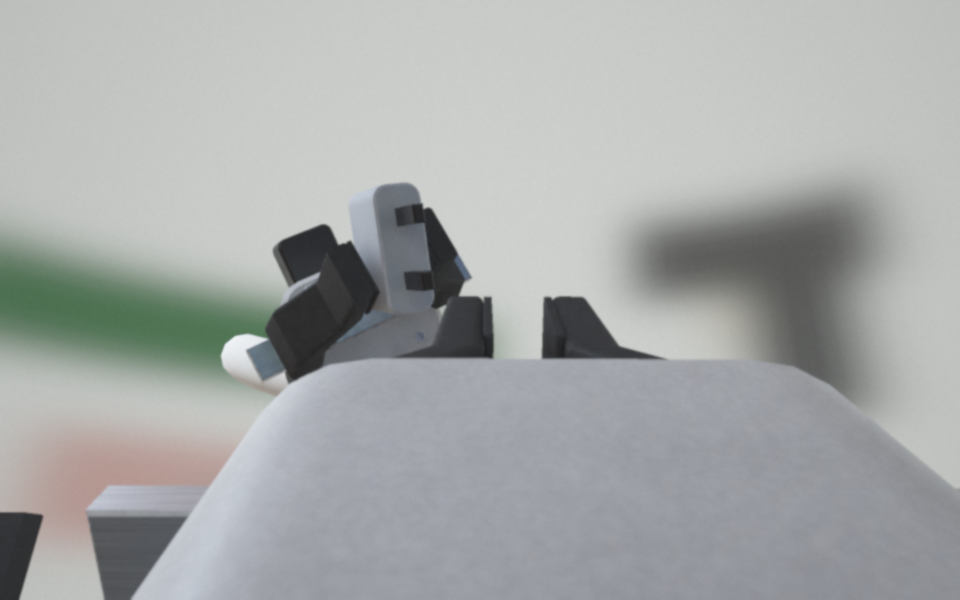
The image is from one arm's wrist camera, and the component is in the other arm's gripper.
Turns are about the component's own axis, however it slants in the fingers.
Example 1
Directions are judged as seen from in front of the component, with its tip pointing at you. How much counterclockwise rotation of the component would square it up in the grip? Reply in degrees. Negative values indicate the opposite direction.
15
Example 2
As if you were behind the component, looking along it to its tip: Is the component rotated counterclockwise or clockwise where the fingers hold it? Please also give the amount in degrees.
counterclockwise, 15 degrees
